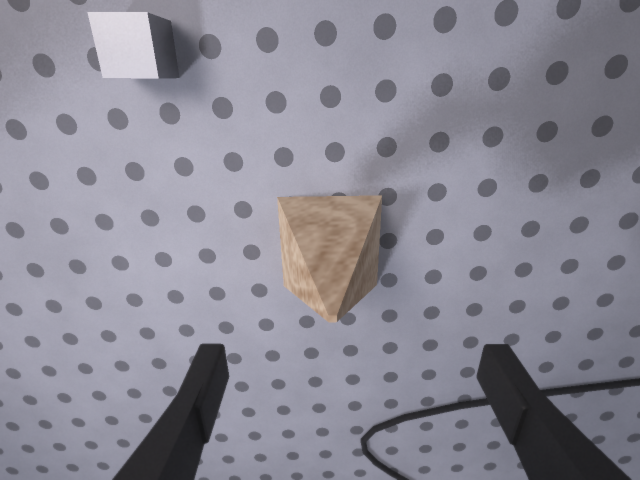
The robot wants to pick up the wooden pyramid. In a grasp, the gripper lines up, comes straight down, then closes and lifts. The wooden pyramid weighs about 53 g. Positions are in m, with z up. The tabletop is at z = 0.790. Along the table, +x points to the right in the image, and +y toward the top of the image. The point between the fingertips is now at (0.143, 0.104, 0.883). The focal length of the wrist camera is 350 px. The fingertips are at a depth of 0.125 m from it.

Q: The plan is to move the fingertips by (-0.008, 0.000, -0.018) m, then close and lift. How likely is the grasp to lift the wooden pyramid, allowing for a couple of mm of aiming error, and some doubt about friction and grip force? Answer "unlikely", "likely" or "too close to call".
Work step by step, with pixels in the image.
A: Open fingertips: (219, 327) and (441, 327)
Their height above the table: 0.074 m
Way in: clear.
Between the pads: nothing. They close 0.003 m short of it.
Answer: unlikely

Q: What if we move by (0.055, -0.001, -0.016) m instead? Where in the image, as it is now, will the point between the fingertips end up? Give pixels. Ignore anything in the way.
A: (487, 334)

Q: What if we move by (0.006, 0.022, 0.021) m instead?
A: (382, 356)

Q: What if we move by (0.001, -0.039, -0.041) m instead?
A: (346, 360)

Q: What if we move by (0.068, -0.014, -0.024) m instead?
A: (503, 345)

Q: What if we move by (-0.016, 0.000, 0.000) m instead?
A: (307, 360)

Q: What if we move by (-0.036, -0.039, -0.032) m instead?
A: (271, 373)

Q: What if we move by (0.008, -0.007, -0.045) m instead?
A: (362, 302)
